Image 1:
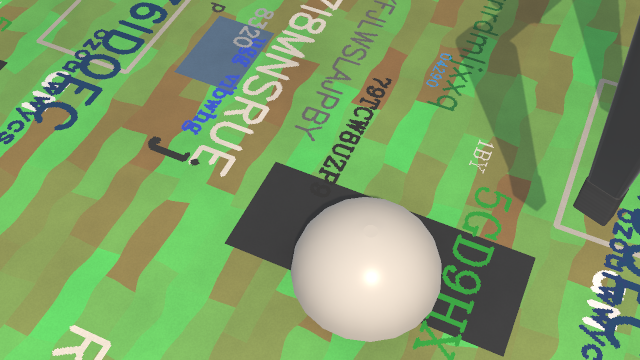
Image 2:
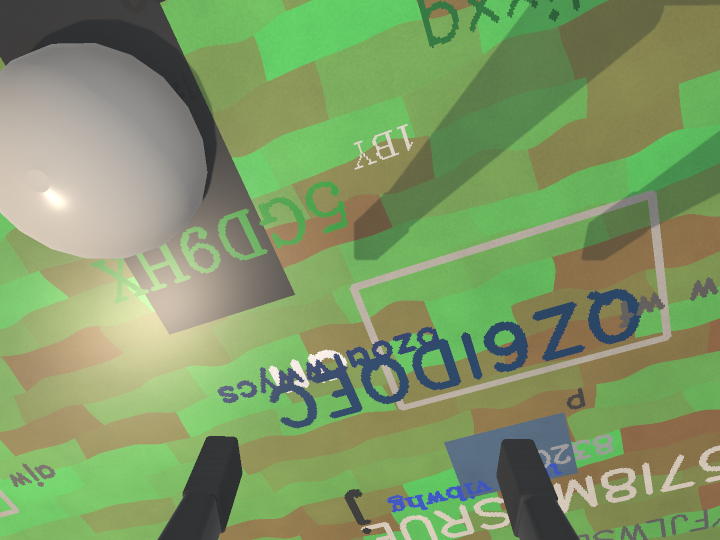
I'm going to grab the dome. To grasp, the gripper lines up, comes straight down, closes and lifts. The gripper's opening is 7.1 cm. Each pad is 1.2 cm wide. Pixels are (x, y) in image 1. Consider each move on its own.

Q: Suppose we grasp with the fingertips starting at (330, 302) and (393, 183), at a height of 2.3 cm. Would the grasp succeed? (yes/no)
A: no

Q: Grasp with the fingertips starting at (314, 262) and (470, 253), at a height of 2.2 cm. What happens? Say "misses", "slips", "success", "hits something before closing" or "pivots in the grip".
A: hits something before closing
